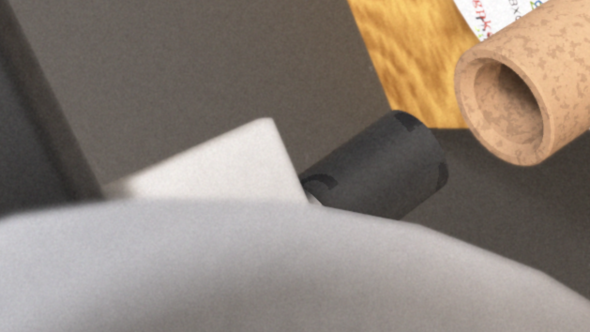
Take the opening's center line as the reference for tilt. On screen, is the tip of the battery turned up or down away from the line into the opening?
up

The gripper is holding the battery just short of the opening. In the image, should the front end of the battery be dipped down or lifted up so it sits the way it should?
down

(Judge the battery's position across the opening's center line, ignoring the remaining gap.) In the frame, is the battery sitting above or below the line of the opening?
Above

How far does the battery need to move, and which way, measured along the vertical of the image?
2 mm toward the bottom

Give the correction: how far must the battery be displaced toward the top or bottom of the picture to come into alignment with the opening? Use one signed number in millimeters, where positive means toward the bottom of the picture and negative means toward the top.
+2 mm

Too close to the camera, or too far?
Too close.

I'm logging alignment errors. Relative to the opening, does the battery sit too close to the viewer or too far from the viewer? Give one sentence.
It sits too close to the viewer.
